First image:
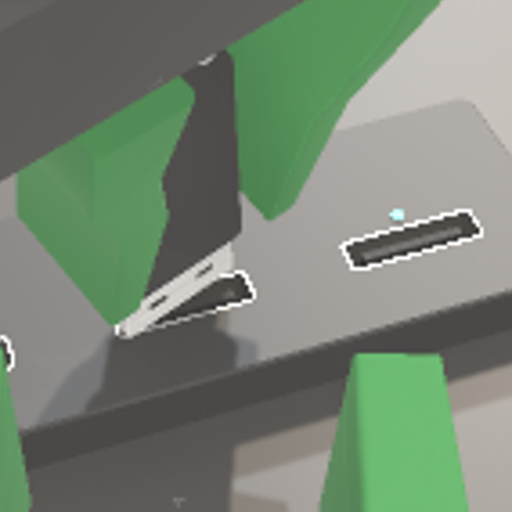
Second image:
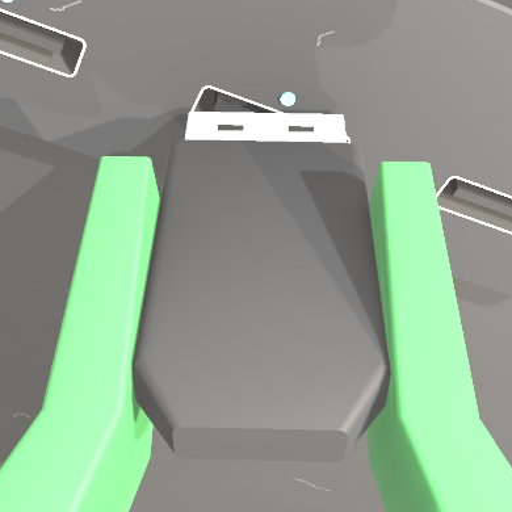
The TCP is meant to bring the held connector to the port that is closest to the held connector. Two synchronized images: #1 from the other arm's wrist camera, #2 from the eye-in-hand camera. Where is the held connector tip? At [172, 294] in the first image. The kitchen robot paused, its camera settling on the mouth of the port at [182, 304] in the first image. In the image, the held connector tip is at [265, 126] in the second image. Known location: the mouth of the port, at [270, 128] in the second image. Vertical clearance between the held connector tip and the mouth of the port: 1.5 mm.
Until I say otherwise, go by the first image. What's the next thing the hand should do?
Roll the held connector 23.1° clockwise, as seen from its tail end. Move the held connector 1.4 mm right and 0.8 mm to the near side. Then slide it straight in.
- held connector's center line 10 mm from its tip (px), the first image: [167, 249]
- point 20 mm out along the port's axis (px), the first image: [173, 211]
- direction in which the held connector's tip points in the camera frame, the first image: [0.07, 0.68, 0.73]
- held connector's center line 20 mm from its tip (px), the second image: [263, 230]
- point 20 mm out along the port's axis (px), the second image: [269, 230]
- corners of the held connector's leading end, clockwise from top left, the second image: [188, 110], [344, 113], [341, 142], [190, 139]
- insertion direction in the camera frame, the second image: [0.02, -0.60, 0.80]
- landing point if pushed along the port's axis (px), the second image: [266, 120]
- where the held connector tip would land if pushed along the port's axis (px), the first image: [173, 301]
